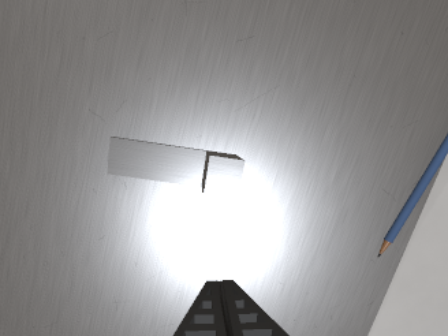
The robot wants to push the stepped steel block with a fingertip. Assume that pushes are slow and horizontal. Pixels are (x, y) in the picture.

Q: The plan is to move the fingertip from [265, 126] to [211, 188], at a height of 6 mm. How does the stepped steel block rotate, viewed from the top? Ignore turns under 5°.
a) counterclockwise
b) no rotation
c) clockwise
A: c
